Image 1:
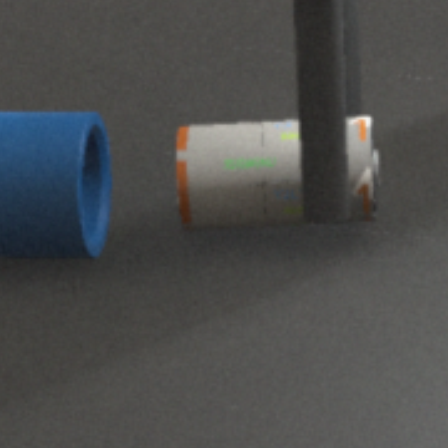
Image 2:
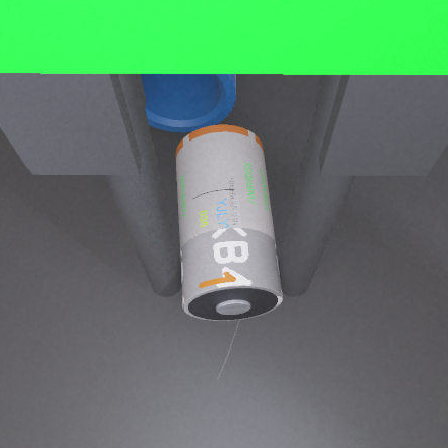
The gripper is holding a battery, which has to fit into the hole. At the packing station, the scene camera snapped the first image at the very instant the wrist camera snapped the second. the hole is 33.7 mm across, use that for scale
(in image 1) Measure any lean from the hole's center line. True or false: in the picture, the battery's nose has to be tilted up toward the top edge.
True

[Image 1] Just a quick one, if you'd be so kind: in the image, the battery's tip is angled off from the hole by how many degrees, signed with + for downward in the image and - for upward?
+3°

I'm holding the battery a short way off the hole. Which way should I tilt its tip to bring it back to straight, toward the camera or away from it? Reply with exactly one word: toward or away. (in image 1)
away

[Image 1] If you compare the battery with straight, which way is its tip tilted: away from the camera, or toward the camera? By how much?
Toward the camera, 4 degrees

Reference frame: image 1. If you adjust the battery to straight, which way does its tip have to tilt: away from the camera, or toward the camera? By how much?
Away from the camera, 4 degrees

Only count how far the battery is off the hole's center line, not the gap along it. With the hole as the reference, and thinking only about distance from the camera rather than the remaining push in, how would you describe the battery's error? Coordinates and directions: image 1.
Further from the camera than the target

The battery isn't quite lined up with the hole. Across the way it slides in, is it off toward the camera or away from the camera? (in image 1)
away

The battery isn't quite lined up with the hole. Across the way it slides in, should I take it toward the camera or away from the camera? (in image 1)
toward

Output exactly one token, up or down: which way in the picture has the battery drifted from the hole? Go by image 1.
up
